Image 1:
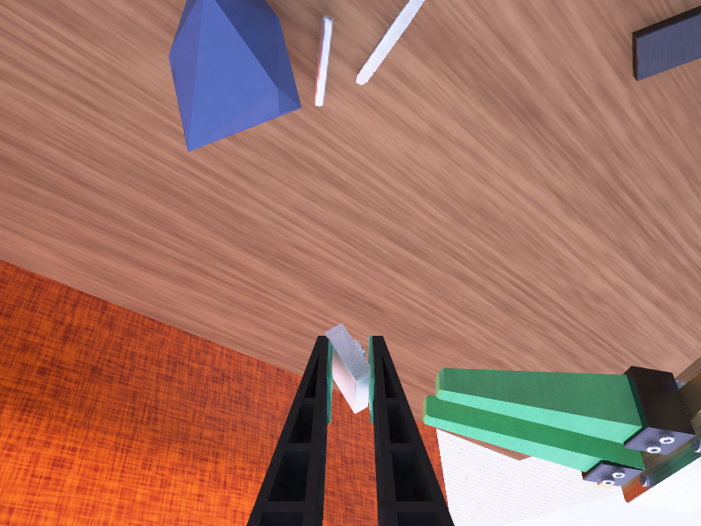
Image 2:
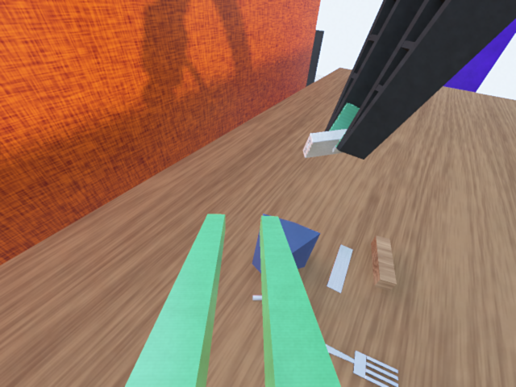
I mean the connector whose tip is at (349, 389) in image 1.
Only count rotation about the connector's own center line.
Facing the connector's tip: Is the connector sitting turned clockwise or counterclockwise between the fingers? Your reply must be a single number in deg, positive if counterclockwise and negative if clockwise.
-31
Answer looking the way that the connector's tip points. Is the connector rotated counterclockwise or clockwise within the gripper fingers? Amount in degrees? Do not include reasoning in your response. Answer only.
counterclockwise, 31°
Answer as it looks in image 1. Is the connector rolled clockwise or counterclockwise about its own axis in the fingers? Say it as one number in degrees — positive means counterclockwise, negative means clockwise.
31
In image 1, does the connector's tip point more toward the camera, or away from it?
away
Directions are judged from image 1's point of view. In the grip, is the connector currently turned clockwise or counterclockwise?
counterclockwise
